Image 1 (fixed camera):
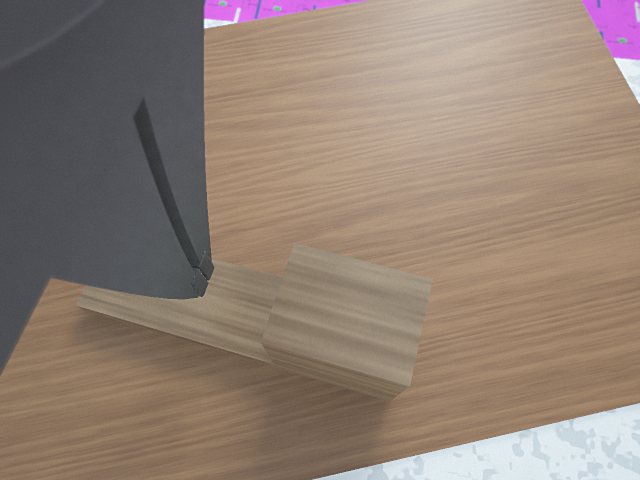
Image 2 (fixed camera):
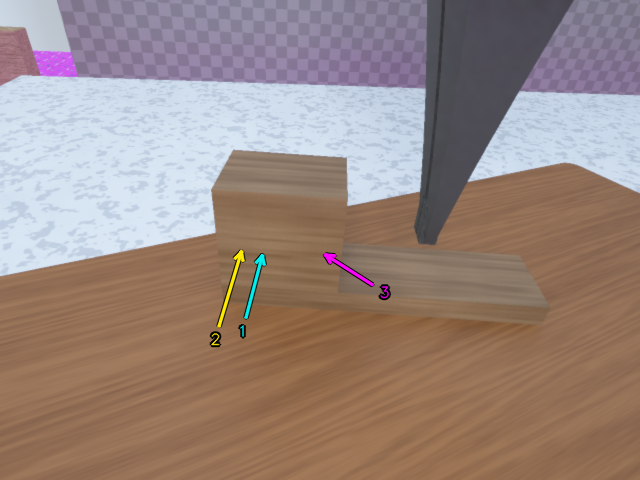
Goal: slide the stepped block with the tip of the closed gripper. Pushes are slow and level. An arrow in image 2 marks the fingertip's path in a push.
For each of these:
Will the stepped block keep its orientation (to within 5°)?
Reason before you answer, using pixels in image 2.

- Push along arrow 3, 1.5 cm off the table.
Center of mass: (324, 244)
Path: (372, 284) to (325, 255)
Looking along the push, its line passes 0.1 cm right of the center of mass.
That leaves almost no lever to turn it.
Answer: Yes.
